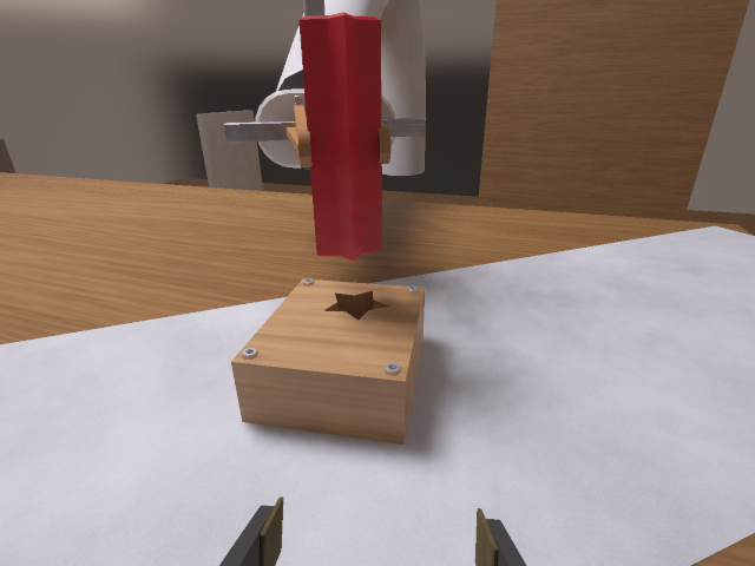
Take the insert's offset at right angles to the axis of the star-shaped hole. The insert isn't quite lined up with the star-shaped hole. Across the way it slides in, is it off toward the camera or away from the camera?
away

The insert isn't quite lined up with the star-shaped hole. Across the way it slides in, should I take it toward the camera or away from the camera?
toward

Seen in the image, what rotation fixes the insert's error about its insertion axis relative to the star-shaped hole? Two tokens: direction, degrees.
clockwise 5

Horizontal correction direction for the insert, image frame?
right

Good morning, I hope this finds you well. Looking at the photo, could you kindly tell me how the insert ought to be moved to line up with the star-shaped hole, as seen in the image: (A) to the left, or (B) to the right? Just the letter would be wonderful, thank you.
B

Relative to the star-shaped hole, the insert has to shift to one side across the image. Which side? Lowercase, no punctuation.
right
